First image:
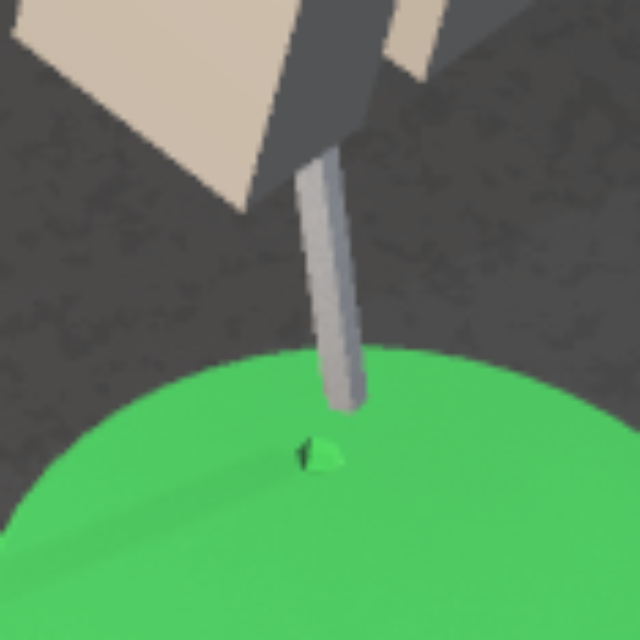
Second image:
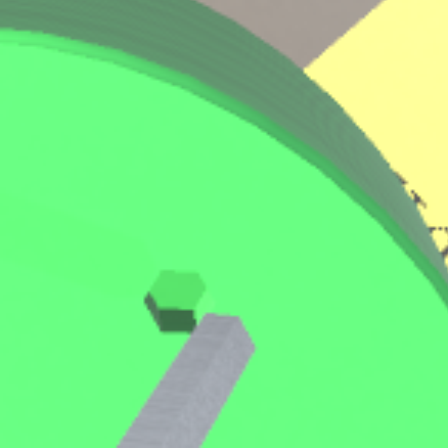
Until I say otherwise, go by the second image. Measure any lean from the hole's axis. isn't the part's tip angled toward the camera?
no
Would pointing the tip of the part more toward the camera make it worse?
No
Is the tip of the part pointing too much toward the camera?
No
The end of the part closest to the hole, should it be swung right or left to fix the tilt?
It should be swung left.
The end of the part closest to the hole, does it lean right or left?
It leans right.
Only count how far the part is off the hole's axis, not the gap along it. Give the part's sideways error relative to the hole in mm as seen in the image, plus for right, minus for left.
+2.1 mm
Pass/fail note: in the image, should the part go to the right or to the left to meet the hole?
To the left
